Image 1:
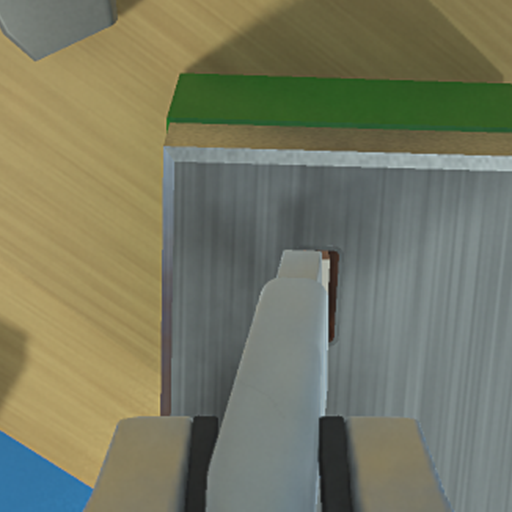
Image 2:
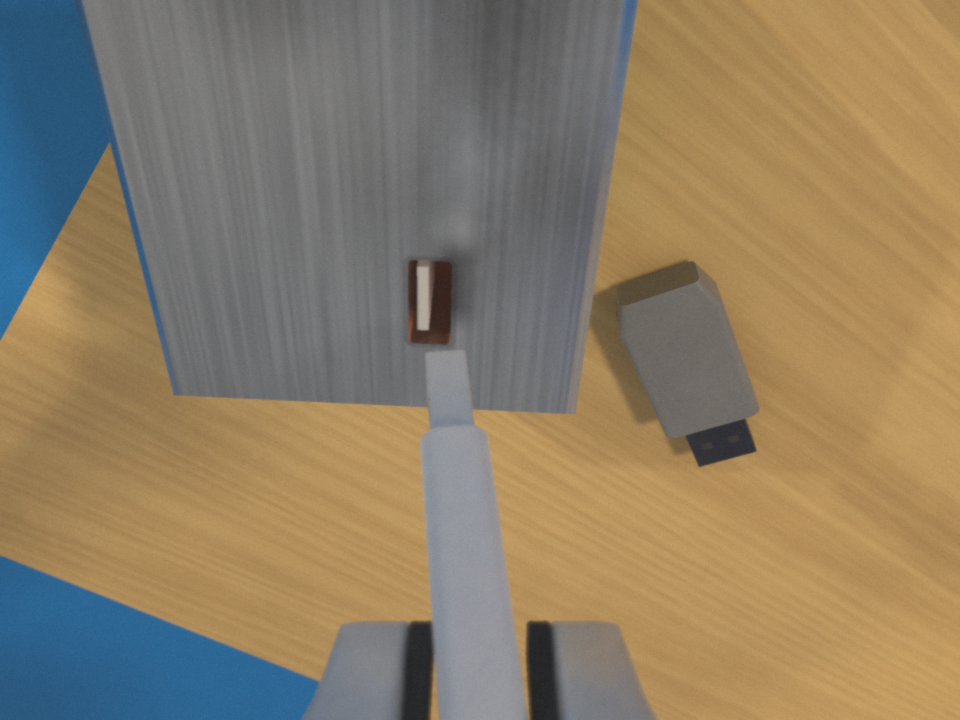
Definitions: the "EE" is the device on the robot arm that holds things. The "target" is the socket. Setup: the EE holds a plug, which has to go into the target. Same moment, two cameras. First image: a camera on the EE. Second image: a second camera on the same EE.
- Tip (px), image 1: (302, 298)
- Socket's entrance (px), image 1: (316, 296)
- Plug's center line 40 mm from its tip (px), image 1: (267, 492)
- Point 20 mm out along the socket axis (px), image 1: (330, 374)
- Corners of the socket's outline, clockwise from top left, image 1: (298, 249), (339, 250), (333, 342), (293, 341)
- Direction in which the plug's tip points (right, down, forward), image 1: [0.10, -0.21, 0.97]
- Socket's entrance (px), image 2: (429, 303)
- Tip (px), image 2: (446, 386)
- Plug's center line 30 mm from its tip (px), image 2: (470, 618)
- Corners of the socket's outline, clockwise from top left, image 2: (407, 259), (452, 261), (450, 344), (409, 342)
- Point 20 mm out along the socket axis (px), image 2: (416, 419)
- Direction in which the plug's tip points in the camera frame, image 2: [-0.10, -0.69, 0.71]
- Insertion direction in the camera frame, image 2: [0.03, -0.66, 0.75]
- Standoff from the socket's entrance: 10.1 mm
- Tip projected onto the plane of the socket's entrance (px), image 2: (450, 332)
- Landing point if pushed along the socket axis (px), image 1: (297, 265)
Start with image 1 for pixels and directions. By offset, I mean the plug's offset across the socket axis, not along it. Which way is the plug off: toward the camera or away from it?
Toward the camera, 4.7 mm.
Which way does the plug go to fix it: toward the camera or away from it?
Away from the camera, 4.7 mm.
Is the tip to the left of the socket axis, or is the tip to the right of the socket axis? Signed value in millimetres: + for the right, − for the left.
-1.7
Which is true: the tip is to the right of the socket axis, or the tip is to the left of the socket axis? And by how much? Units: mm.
Left, 1.7 mm
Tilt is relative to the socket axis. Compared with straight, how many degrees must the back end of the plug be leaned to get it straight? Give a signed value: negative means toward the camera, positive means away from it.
+4°
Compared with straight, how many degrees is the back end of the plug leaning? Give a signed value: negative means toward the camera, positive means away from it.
-4°
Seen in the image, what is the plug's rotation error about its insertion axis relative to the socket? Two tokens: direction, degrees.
anticlockwise 2
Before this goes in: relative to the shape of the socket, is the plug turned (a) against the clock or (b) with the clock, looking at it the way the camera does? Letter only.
a
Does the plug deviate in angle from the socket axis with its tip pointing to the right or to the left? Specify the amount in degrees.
Right, 7 degrees
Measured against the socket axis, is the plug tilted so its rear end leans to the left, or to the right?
Left
